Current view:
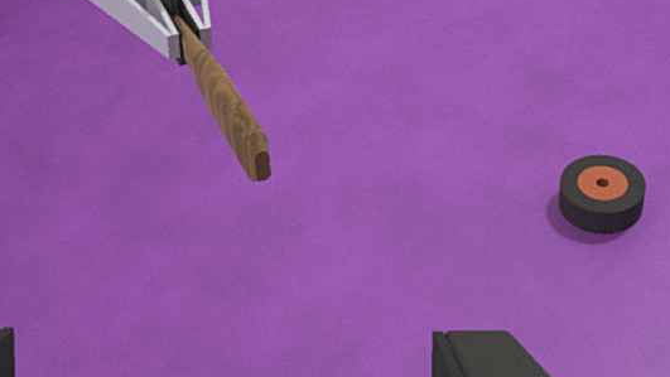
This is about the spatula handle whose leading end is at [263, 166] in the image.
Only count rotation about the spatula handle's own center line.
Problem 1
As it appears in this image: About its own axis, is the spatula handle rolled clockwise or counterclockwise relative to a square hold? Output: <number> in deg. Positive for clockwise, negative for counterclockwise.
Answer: -4
